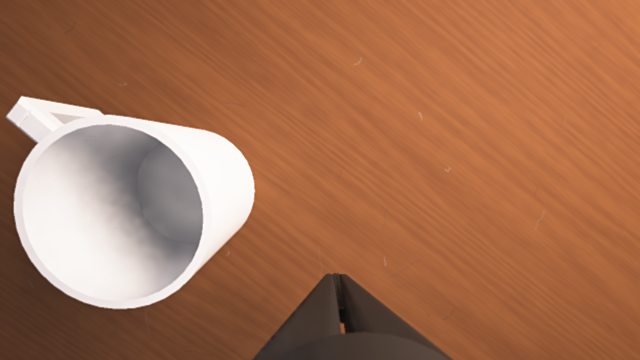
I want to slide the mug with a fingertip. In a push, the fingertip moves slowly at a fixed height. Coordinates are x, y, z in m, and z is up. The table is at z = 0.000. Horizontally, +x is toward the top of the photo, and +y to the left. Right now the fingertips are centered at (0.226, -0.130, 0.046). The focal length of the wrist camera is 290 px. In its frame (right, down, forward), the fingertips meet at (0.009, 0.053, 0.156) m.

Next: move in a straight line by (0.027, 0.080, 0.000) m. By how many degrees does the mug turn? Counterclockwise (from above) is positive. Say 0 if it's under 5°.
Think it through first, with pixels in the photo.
The push goes from (335, 279) to (183, 230).
In the photo, it goes mostly left.
The center of mass is at (162, 190). Projected to the push's height, it's at (148, 193).
The push's line passes below the center of mass.
Pushing left, below the center of mass, turns it clockwise.
Answer: -14
